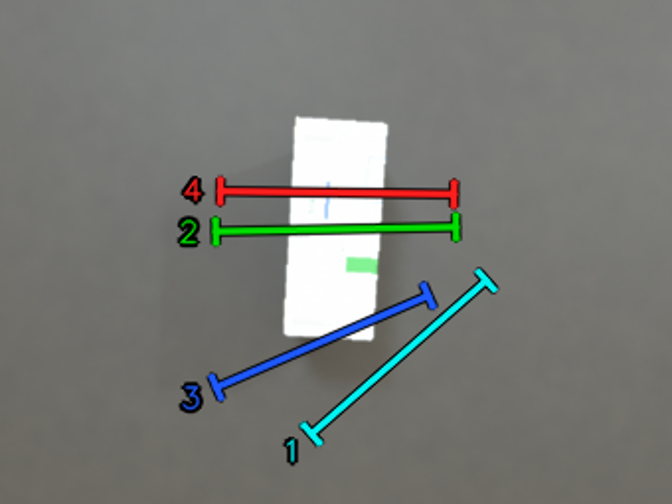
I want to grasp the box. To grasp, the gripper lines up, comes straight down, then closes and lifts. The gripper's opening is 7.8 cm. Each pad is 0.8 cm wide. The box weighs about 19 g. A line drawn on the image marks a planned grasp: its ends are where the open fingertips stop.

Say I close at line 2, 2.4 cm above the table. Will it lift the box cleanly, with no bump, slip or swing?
Yes
